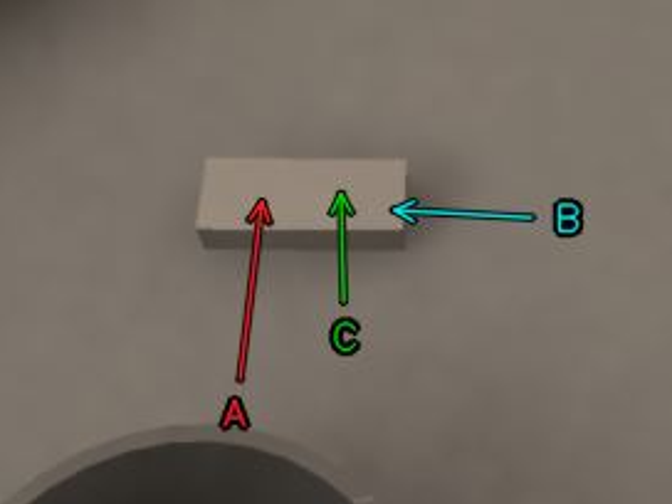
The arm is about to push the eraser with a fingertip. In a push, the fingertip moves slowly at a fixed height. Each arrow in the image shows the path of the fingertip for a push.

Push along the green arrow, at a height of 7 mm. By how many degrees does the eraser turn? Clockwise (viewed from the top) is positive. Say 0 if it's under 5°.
-35
